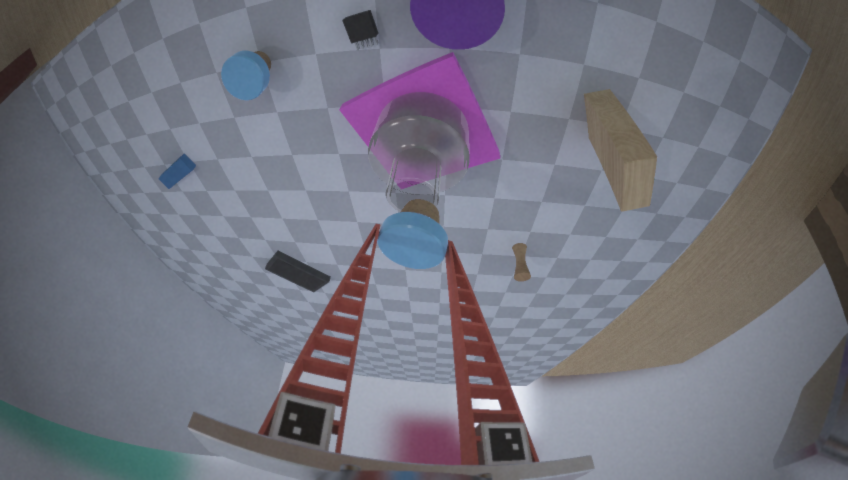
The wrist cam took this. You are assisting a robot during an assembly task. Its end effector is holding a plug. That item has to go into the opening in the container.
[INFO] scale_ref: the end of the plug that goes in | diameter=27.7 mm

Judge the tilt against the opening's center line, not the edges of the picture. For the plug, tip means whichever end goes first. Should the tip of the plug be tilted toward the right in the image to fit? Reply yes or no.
no
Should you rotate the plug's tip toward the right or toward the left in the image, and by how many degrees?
Toward the left, 7°
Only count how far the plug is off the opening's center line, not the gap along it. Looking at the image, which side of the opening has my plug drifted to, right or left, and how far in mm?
Right, 7.1 mm
